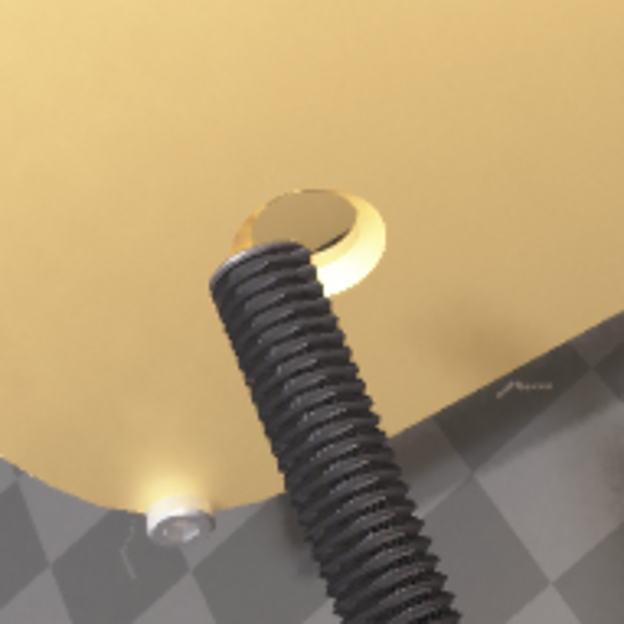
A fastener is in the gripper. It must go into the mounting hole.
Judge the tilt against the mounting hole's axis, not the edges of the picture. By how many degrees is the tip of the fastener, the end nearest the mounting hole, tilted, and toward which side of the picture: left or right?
10° to the left
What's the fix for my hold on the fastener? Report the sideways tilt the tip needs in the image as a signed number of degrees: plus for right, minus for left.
10°
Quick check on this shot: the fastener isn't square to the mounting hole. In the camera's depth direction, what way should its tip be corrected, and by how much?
Away from the camera, 18°
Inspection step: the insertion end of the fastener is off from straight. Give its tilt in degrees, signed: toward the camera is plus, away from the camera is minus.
18°
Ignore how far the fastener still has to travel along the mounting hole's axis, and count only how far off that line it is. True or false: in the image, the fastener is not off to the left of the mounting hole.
False
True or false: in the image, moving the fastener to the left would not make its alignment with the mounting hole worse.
False
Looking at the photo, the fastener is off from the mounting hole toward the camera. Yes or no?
Yes
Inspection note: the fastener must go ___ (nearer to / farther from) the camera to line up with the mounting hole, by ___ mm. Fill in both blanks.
Farther from, 8.5 mm
